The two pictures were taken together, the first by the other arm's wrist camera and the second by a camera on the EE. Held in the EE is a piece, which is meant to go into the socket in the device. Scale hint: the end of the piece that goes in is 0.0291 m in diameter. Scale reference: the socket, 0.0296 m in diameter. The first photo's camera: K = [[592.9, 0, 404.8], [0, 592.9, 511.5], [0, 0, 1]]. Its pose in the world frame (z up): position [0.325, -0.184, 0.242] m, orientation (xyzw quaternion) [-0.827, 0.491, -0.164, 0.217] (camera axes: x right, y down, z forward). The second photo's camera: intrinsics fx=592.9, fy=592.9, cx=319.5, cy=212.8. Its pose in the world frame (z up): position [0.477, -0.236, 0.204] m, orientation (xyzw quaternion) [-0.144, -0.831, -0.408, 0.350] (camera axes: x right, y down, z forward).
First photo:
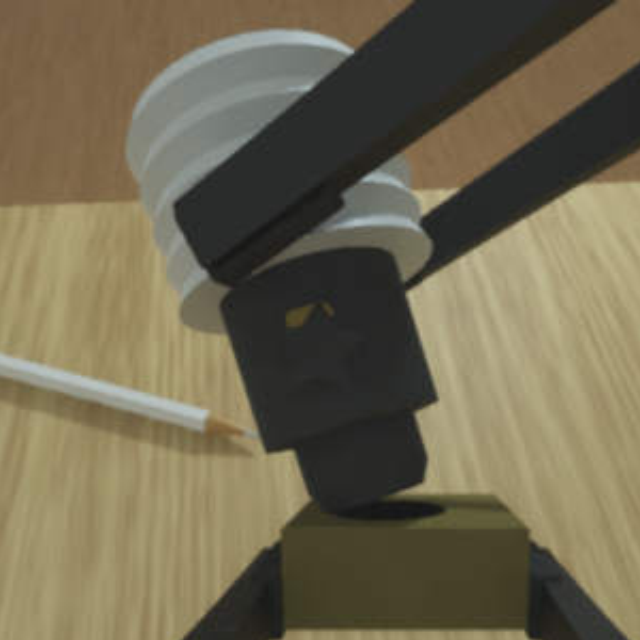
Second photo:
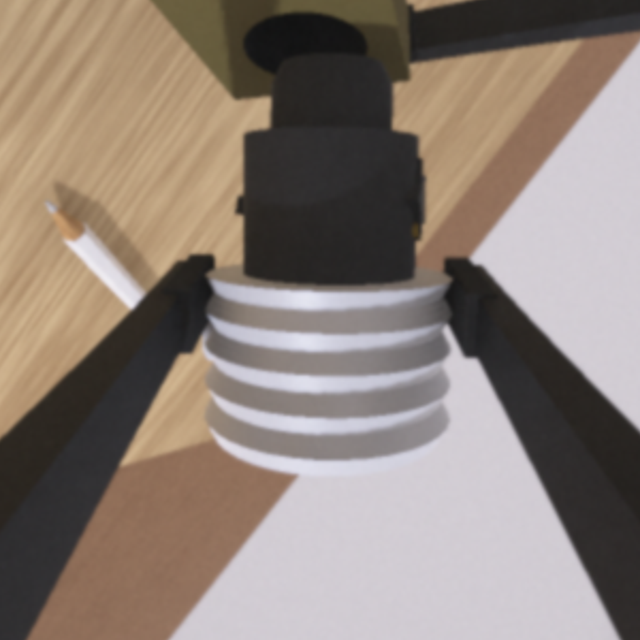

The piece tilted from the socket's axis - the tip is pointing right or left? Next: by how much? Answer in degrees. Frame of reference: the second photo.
0°
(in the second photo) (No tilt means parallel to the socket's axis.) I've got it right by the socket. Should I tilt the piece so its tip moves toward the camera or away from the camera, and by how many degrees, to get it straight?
Tip away from the camera, 18°
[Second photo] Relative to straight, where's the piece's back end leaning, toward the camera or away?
It's leaning away from the camera.
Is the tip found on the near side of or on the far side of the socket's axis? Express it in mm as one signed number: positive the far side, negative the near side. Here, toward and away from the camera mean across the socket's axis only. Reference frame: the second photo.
+1
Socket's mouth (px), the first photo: [386, 509]
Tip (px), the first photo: [375, 497]
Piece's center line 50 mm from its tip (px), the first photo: [308, 285]
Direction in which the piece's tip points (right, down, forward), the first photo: [0.29, 0.95, 0.09]
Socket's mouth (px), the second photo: [305, 49]
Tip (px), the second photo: [332, 65]
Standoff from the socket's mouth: 4 mm
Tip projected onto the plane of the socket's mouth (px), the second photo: [332, 51]
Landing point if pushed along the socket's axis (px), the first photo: [375, 513]
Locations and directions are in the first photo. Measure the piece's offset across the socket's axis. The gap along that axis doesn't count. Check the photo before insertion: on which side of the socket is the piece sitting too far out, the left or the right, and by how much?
The left, 3 mm
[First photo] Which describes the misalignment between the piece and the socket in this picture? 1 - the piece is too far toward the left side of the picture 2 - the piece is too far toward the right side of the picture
1
